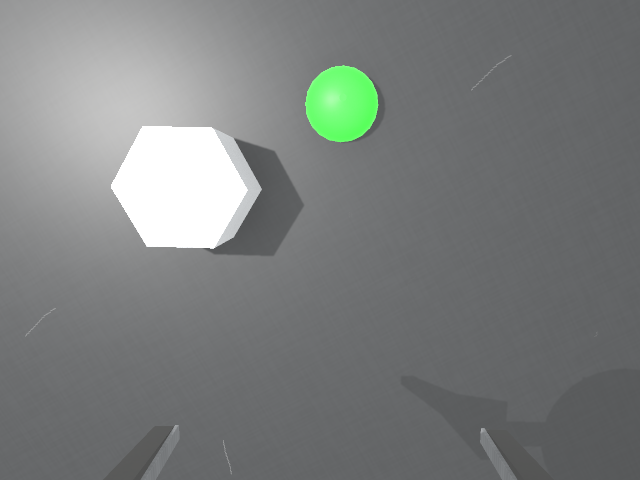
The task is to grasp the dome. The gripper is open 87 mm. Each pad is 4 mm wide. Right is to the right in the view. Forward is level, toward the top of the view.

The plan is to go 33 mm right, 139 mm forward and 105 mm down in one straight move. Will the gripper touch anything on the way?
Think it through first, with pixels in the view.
Path of the gripper's tip: (328, 433) to (396, 48)
Height above the table: 141 mm to 36 mm
Nothing is in the way.
Answer: No
